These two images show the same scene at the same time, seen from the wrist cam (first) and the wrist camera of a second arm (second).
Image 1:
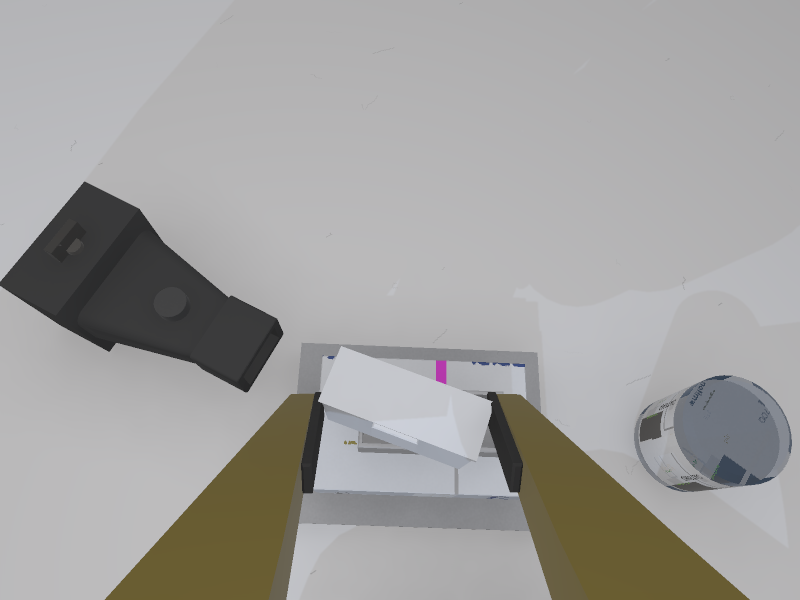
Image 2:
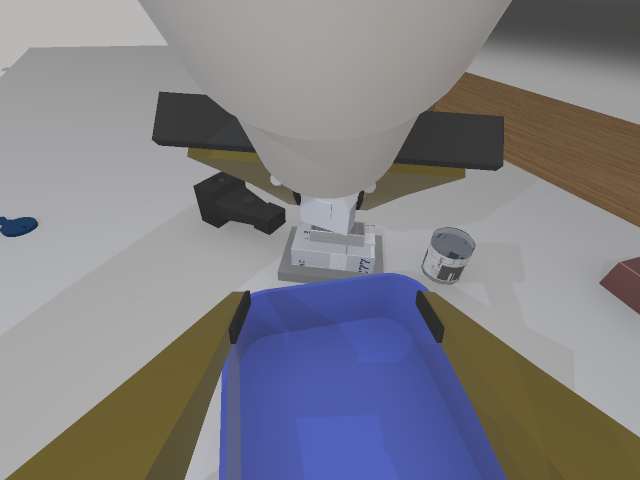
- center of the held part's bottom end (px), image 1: [401, 419]
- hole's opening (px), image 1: [432, 418]
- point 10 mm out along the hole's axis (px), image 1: [436, 412]
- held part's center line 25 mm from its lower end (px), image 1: [406, 401]
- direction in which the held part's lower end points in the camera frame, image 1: [-0.03, 0.36, 0.93]
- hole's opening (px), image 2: [338, 226]
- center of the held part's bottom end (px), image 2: [327, 223]
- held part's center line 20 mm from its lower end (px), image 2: [328, 201]
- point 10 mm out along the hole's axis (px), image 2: [339, 215]
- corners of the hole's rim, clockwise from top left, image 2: [314, 217], [363, 223], [363, 234], [312, 229]
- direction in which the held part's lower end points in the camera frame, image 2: [-0.05, 0.75, 0.66]
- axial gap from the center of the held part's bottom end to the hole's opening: 2.2 mm
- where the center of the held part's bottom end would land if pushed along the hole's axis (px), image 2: [326, 225]
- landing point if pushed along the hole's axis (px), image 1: [401, 421]
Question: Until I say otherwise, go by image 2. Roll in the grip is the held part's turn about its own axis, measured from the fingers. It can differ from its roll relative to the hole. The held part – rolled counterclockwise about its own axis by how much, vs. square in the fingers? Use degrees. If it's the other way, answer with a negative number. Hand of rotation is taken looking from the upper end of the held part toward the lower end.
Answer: -21
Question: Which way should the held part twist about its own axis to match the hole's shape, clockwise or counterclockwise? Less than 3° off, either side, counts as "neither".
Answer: counterclockwise
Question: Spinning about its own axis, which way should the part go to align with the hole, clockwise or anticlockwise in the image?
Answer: It should go anticlockwise.
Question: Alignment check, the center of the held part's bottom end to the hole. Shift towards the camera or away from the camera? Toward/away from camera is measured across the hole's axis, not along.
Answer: away
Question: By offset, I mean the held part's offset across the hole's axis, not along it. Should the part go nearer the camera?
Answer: No
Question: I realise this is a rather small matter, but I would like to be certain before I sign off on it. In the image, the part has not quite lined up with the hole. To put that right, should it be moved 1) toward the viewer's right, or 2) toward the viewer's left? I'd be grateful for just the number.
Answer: 1
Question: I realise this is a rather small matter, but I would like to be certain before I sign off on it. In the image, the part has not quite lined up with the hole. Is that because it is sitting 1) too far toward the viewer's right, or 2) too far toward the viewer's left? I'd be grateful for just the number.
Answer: 2
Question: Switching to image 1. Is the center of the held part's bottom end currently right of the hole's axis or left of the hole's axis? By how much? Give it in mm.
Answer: left, 9.0 mm
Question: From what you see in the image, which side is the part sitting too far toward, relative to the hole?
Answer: The left
